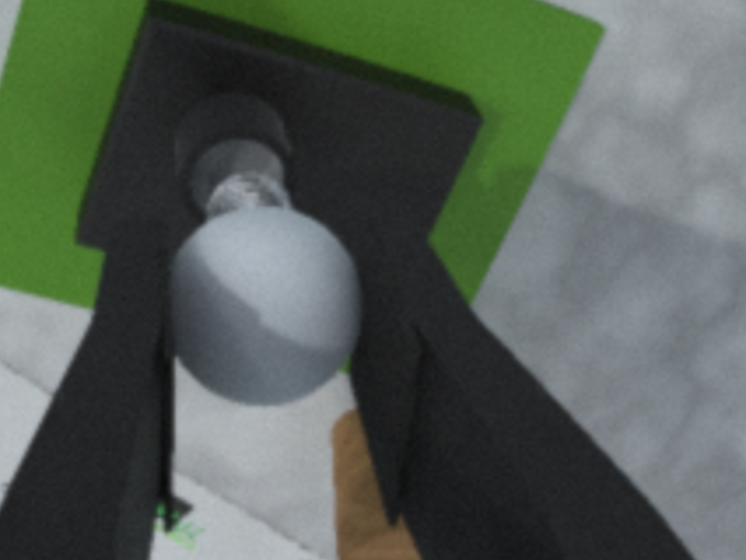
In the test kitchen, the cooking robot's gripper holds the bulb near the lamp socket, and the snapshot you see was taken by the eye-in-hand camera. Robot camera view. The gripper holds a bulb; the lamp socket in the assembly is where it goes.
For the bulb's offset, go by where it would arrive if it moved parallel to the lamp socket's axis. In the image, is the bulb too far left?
No
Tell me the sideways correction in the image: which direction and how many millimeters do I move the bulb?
Left, 0.9 mm
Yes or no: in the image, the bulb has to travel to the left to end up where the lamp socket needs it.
Yes
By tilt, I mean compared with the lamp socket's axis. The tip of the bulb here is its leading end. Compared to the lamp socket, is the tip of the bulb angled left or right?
Right.
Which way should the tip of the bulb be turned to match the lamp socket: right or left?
Left
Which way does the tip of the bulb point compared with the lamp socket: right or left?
Right
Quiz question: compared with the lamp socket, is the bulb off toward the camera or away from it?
Away from it
